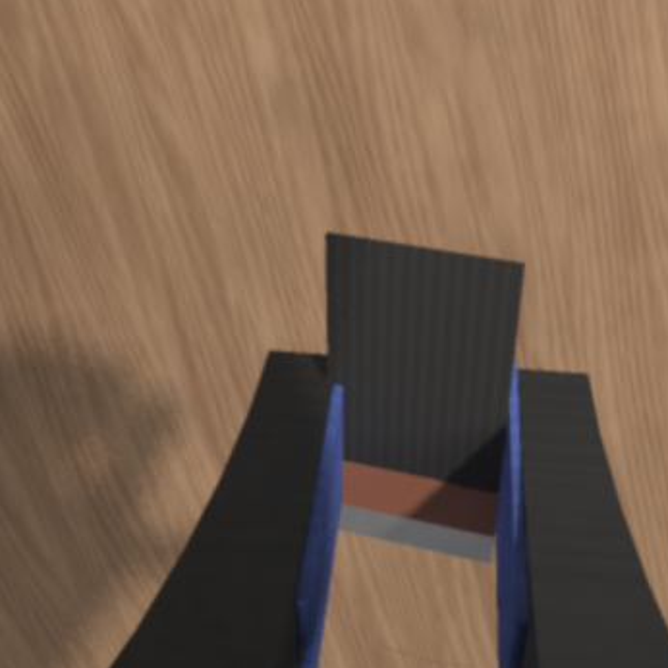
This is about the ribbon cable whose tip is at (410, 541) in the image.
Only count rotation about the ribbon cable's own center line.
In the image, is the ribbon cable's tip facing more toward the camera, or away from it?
Away
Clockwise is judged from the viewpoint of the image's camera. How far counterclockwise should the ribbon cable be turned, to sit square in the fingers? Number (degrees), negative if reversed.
+9
